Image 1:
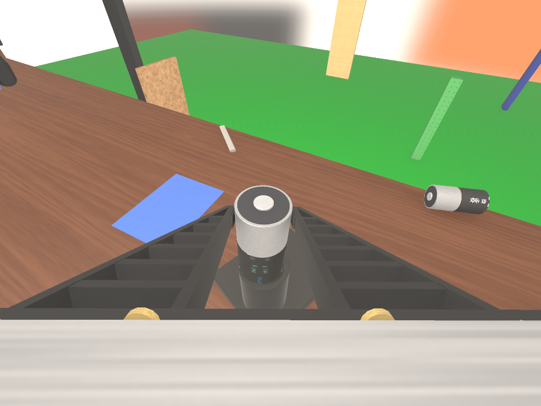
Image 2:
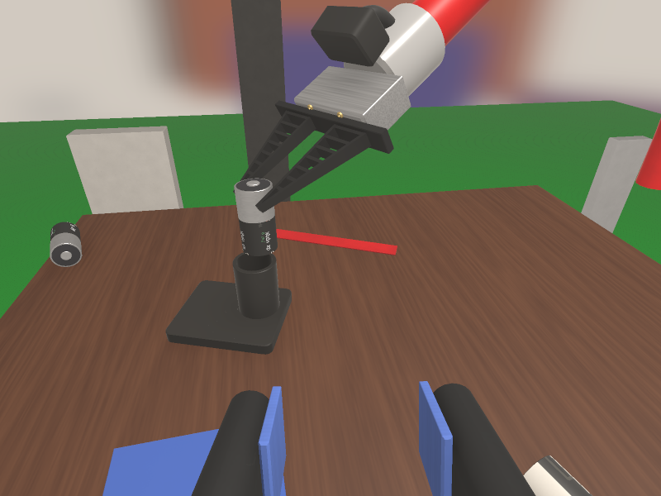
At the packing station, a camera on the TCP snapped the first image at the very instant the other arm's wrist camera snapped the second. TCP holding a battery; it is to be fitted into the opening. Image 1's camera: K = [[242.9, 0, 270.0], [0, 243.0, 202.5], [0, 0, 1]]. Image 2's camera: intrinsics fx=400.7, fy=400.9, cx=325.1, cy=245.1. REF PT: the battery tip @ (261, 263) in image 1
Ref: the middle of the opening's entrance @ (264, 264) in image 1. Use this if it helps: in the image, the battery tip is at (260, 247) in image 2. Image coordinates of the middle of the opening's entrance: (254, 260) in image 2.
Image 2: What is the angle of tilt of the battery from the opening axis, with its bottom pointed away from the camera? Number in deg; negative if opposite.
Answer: -2

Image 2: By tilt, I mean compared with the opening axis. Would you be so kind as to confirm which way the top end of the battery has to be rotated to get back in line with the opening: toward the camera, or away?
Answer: Toward

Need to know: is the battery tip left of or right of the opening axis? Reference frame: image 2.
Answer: right

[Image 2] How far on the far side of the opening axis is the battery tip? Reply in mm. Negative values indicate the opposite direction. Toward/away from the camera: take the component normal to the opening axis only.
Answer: 0.8

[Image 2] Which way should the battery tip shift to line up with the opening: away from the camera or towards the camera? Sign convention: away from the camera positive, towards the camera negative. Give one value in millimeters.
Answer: -0.8
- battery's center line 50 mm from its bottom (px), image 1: (263, 203)
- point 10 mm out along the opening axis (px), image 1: (264, 256)
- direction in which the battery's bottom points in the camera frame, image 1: [-0.05, 0.70, 0.71]
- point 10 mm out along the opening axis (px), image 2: (253, 249)
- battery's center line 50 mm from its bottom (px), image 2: (253, 184)
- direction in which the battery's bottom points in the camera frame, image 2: [0.02, 0.87, 0.49]
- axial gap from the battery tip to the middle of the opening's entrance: 10.5 mm
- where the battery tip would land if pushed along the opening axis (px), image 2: (261, 259)
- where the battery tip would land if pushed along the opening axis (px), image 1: (261, 272)

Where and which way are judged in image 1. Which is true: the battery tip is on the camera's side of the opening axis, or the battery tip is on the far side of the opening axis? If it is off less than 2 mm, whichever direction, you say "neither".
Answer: camera's side

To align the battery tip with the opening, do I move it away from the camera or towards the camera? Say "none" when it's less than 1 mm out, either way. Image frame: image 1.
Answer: away
